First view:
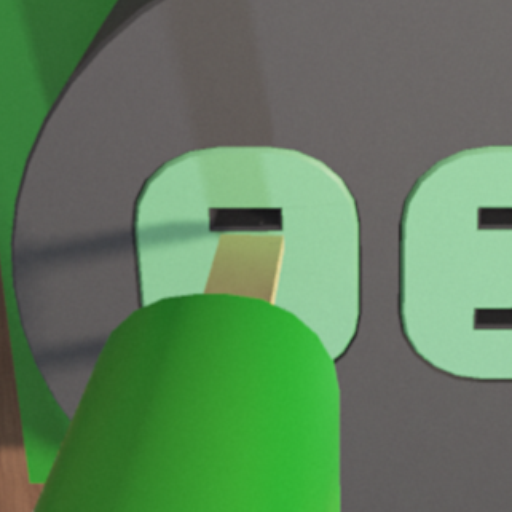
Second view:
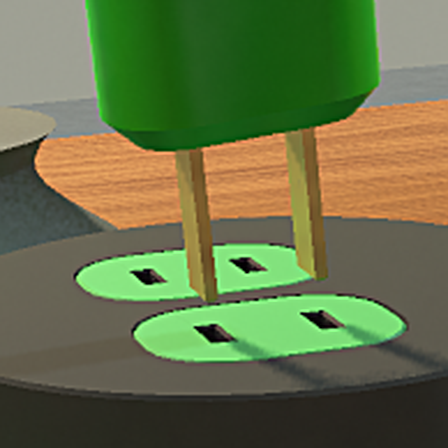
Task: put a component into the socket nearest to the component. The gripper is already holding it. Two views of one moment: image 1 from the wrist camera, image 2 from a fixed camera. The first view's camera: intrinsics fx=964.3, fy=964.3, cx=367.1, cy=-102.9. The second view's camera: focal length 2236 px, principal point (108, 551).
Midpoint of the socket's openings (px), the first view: (248, 270)
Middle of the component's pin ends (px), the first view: (254, 295)
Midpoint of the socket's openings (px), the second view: (269, 326)
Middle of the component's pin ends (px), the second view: (258, 285)
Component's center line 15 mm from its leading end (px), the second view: (245, 153)
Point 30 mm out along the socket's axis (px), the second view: (259, 56)
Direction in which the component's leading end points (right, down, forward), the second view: [0.12, 0.91, 0.40]
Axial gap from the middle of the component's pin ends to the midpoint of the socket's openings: 5 mm
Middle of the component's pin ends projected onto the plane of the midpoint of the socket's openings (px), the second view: (260, 324)
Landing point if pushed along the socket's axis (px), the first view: (259, 265)
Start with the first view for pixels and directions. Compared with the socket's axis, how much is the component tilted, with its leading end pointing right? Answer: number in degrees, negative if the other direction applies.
2
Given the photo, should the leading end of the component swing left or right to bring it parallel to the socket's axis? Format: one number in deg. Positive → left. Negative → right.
2
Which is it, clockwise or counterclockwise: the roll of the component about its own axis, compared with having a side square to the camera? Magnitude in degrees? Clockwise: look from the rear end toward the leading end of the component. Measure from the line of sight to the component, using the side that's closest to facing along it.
12 deg counterclockwise
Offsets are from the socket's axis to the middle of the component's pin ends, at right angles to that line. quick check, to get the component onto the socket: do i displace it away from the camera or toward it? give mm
away from the camera, 1 mm
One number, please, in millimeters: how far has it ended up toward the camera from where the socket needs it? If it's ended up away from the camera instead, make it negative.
+1 mm
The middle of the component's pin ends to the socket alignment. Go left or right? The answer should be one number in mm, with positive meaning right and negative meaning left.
-1
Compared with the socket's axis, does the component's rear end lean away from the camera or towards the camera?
Towards
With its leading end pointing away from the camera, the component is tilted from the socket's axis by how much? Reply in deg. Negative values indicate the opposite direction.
4
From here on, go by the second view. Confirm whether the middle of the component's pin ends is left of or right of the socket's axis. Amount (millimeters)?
1 mm left
